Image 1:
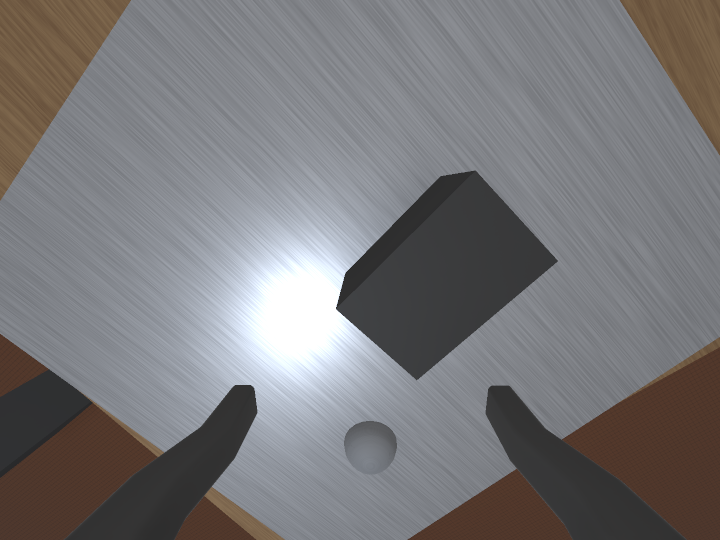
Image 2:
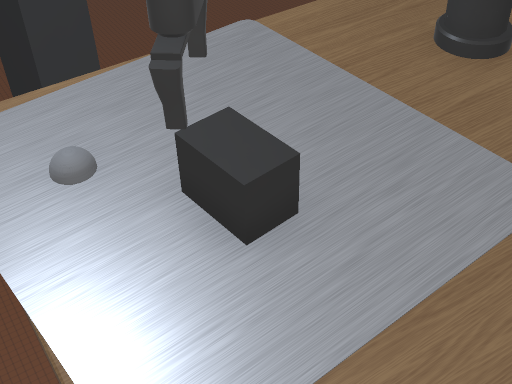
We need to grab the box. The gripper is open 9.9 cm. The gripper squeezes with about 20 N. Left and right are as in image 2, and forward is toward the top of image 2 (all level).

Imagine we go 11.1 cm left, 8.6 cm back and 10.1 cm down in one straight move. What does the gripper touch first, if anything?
The table
